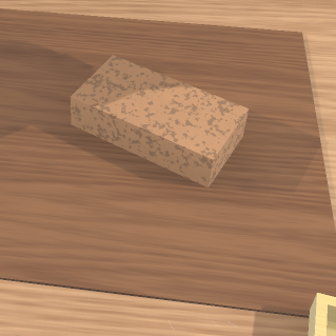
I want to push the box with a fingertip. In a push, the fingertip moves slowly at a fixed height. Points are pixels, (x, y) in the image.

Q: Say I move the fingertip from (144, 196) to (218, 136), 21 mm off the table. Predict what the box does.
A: It slides, and turns counterclockwise by about 30° (seen from above).
